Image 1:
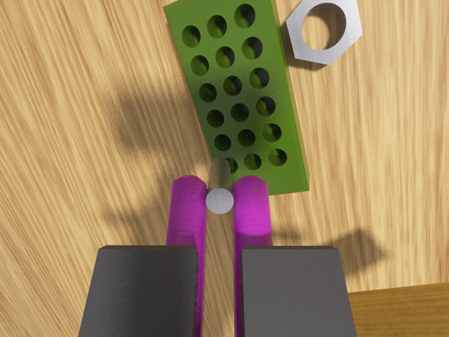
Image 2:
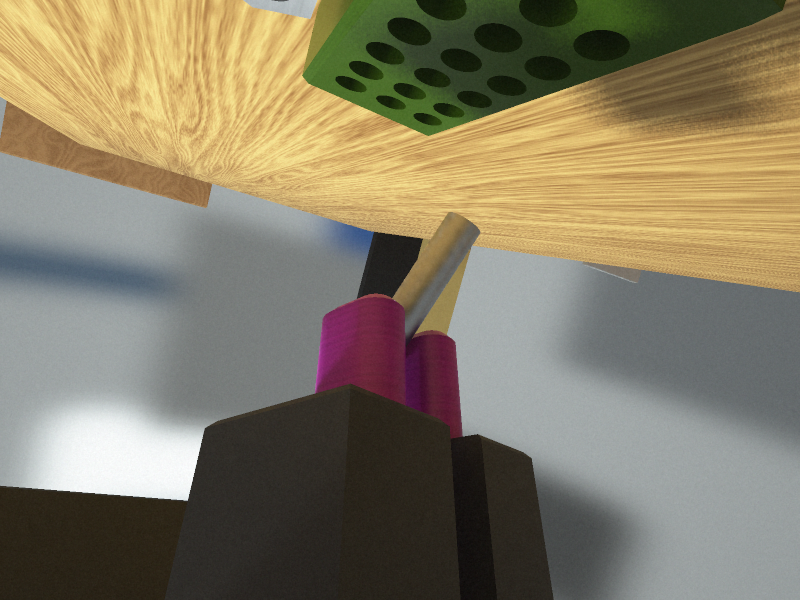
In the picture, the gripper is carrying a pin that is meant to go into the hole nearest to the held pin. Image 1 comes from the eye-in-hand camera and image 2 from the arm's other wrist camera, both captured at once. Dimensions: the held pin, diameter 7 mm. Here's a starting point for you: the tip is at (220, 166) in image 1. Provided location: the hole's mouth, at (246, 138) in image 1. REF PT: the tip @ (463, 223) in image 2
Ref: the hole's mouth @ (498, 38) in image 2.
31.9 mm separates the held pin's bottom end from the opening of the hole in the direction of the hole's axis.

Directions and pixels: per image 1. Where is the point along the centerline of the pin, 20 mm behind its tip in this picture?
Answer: (219, 185)

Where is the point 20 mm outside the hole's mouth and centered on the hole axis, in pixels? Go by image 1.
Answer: (235, 152)

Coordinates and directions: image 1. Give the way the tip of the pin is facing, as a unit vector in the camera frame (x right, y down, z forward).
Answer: [-0.01, -0.27, 0.96]

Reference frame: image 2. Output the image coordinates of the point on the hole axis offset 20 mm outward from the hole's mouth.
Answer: (466, 152)

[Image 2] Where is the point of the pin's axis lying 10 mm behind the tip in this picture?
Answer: (434, 269)

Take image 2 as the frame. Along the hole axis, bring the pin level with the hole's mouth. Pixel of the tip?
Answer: (513, 45)

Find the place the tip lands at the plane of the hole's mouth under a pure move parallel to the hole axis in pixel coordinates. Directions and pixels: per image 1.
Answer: (240, 140)

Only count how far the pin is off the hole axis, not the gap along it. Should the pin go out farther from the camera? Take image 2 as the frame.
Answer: No

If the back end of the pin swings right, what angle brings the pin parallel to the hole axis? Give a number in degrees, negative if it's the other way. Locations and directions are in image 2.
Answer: +18

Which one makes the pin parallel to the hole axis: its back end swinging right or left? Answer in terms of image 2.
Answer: Right

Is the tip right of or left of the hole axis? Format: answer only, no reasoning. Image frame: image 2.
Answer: Right

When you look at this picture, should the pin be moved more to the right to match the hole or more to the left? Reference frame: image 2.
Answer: left

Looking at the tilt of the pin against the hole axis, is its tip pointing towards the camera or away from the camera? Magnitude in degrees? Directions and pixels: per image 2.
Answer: 8° away
